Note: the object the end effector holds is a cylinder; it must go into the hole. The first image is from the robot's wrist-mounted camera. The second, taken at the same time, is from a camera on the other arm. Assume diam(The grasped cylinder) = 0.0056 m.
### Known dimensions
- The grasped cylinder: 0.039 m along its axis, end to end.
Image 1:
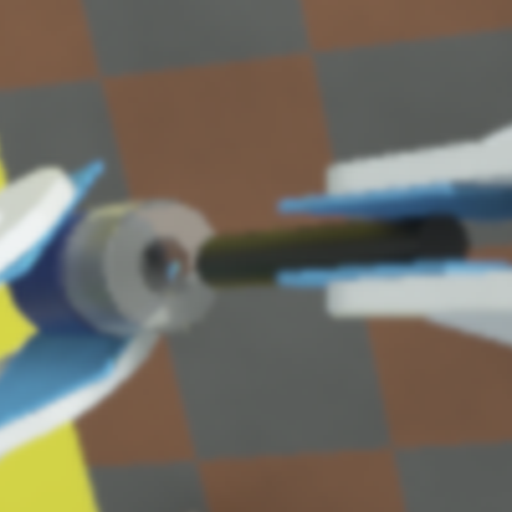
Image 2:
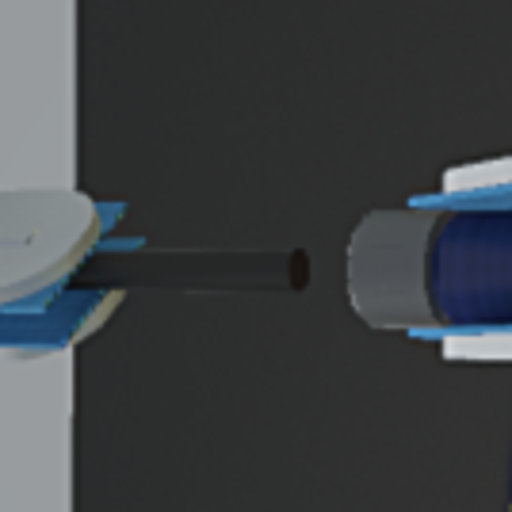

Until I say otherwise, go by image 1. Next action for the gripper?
It's lined up and straight, so push it straight in.

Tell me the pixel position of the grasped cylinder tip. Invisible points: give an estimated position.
[218, 262]

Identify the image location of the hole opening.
[166, 266]

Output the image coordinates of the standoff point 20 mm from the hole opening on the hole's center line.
[265, 258]

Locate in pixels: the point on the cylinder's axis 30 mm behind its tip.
[386, 248]

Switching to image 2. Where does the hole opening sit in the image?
[374, 269]

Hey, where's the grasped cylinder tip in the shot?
[299, 269]

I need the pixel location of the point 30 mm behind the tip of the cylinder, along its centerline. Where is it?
[109, 270]

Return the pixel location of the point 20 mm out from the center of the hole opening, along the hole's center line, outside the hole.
[238, 269]

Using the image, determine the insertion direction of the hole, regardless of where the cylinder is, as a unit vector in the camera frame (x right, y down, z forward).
[0.88, 0.03, -0.47]

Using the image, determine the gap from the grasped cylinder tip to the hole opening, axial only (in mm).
11 mm

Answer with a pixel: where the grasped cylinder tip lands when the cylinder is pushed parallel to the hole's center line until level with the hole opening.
[374, 269]

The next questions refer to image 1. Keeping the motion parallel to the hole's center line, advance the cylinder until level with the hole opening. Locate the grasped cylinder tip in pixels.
[166, 266]
